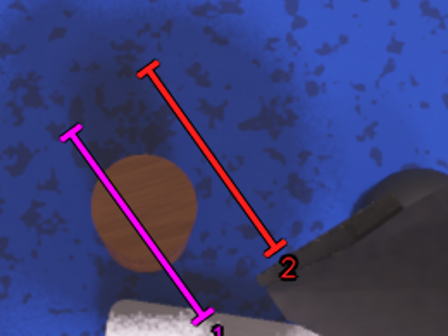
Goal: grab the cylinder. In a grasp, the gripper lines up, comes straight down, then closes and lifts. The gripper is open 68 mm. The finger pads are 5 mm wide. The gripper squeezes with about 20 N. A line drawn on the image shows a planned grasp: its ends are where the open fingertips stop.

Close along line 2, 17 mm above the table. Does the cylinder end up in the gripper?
No
